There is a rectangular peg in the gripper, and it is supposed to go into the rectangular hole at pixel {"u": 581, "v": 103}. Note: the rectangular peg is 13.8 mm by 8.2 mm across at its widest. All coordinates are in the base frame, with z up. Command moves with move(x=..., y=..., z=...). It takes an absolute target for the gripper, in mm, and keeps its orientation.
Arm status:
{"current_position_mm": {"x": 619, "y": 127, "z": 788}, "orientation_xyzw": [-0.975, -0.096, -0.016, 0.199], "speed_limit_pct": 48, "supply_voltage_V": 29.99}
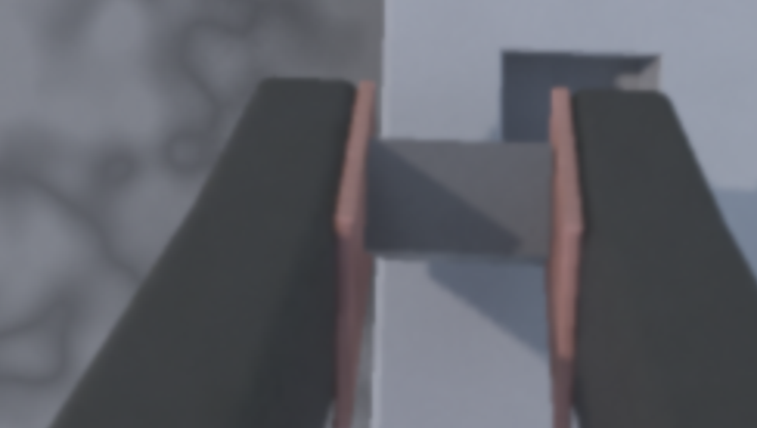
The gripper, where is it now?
{"x": 619, "y": 127, "z": 788}
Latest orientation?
[-0.975, -0.096, -0.016, 0.199]
